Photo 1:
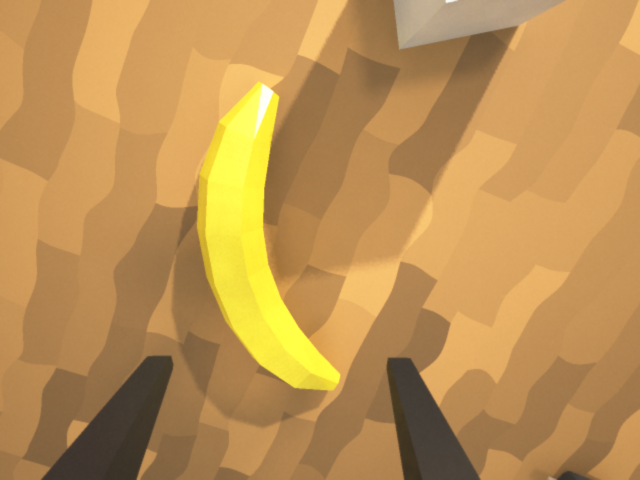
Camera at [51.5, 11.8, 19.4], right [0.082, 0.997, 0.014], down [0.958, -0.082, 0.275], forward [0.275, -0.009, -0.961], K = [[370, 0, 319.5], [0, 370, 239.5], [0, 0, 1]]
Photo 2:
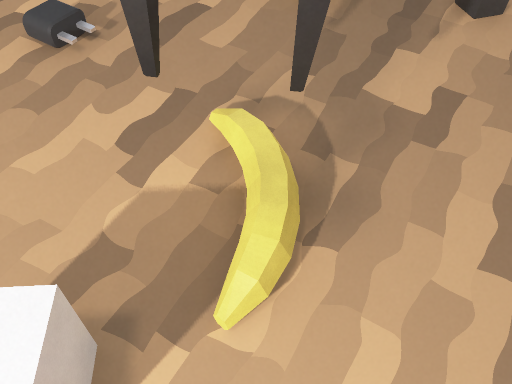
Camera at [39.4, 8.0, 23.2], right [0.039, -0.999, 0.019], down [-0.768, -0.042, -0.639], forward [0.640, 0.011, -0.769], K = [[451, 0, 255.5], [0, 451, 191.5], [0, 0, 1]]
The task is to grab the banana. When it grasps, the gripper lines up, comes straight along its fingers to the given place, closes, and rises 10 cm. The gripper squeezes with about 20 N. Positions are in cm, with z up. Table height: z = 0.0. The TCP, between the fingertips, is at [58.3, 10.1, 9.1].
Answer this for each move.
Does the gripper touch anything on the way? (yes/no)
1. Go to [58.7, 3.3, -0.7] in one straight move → yes
